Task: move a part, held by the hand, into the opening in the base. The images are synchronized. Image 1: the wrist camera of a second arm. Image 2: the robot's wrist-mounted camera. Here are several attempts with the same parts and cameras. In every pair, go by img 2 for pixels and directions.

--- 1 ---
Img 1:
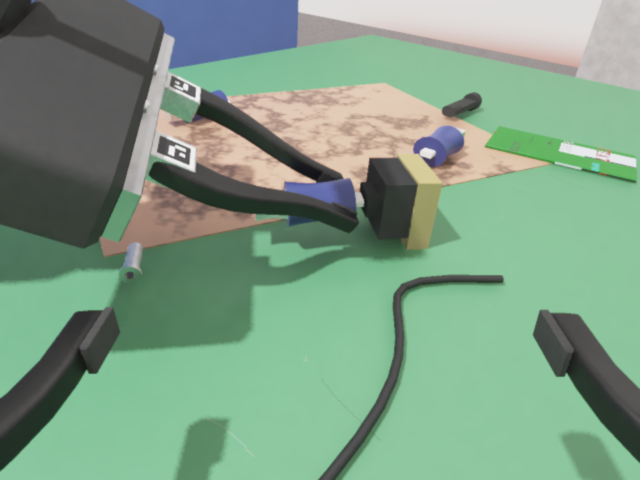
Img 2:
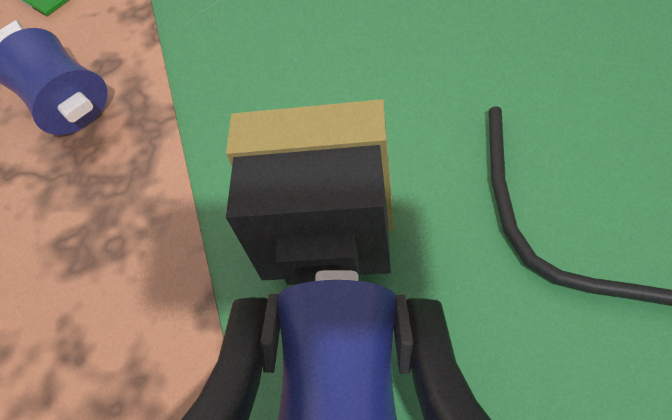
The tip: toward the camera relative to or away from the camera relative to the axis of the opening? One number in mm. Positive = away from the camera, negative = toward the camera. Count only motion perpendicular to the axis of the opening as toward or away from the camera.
-3.1

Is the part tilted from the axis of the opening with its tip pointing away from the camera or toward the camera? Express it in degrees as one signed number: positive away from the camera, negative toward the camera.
-2

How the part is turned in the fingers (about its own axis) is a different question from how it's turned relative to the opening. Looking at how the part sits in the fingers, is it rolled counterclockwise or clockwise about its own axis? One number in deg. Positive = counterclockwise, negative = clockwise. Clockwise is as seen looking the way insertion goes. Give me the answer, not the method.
0

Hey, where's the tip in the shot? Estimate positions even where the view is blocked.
(336, 274)

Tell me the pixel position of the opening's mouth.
(318, 271)

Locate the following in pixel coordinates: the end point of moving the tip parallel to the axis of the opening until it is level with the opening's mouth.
(336, 265)

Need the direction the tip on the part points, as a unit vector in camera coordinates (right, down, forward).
[0.00, -0.87, 0.50]

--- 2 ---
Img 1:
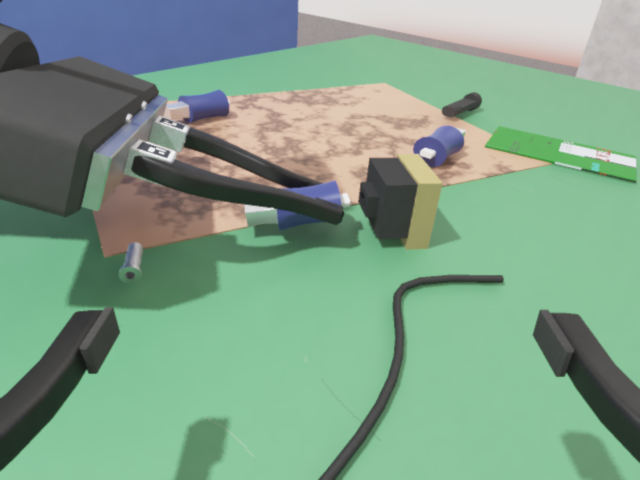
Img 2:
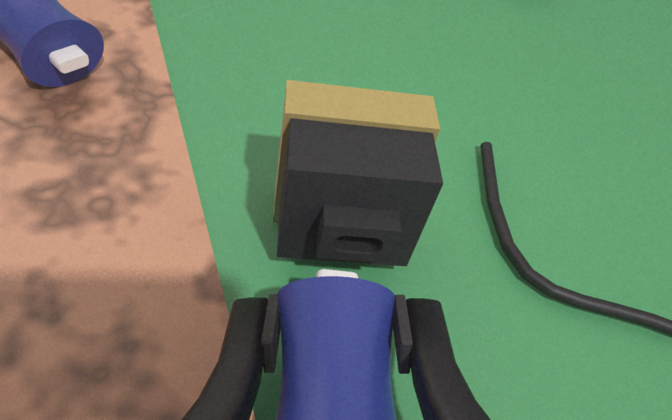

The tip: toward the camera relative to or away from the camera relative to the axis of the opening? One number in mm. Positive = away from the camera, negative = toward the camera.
1.6

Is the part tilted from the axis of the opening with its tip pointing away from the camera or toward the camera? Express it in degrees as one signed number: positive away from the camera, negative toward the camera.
-7

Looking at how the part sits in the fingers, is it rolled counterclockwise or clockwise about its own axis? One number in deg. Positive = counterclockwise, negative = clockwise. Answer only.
-12

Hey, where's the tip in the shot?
(336, 274)

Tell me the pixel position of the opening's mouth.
(357, 245)

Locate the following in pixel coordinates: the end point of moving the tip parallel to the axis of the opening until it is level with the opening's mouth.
(336, 250)

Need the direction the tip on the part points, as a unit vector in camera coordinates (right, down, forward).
[0.01, -0.84, 0.55]

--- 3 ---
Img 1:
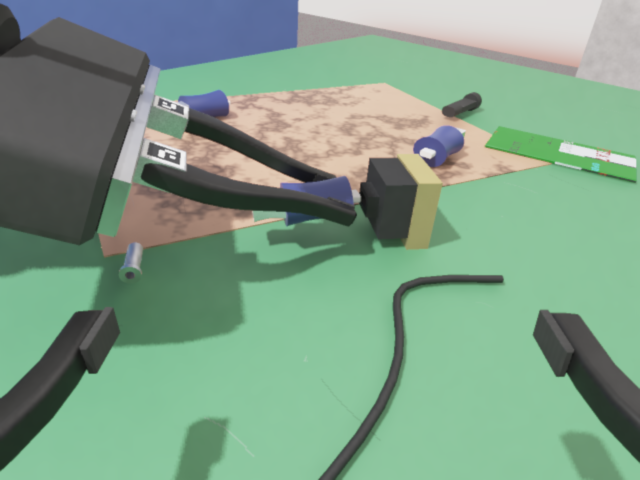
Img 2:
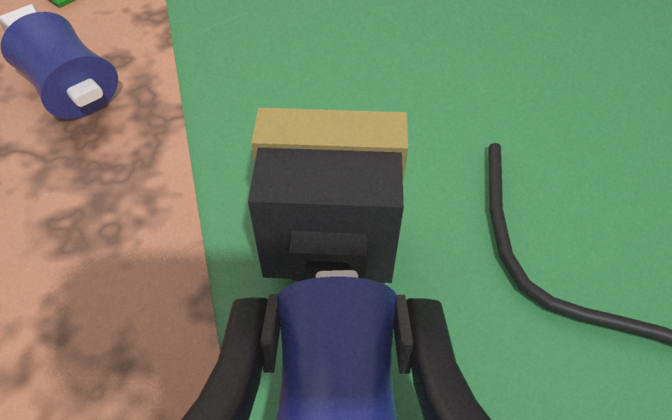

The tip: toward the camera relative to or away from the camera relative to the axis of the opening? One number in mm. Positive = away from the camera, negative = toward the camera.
-3.4

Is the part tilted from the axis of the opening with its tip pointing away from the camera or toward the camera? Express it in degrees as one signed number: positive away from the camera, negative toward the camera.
-4

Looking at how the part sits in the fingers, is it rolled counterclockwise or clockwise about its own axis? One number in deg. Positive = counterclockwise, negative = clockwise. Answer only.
4

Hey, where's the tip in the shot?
(336, 274)

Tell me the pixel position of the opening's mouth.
(328, 268)

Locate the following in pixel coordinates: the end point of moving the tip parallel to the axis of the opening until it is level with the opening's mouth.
(337, 260)

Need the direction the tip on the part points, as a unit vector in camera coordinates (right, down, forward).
[0.01, -0.84, 0.55]

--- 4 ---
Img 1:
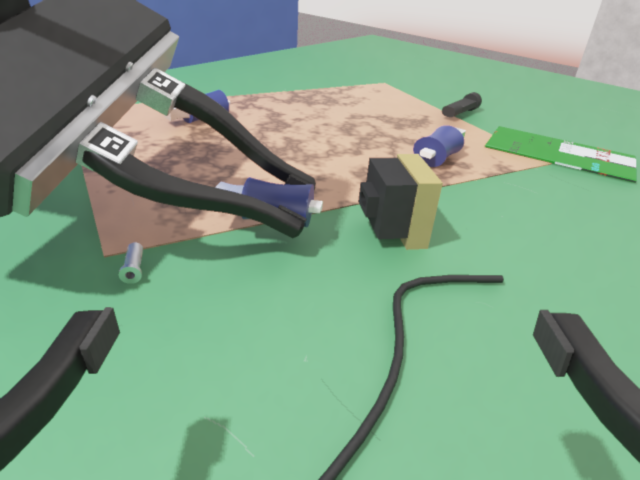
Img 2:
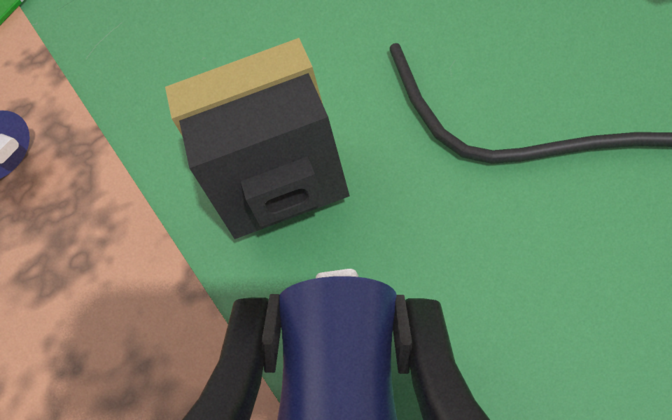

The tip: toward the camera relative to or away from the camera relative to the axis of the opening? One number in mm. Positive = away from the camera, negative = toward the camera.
0.9

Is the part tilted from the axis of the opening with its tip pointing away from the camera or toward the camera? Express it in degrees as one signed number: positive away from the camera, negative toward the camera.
-1

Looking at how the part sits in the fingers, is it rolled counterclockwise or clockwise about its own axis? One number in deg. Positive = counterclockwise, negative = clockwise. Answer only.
17

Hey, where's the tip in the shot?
(336, 274)

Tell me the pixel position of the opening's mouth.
(286, 201)

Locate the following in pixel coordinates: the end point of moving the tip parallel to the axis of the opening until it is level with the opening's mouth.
(307, 196)

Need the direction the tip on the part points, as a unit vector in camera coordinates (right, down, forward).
[0.01, -0.84, 0.55]
